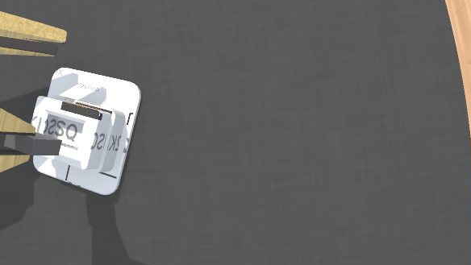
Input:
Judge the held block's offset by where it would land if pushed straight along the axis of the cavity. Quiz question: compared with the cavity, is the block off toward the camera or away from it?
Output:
Toward it
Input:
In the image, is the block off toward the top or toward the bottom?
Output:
Bottom
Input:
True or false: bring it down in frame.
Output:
False
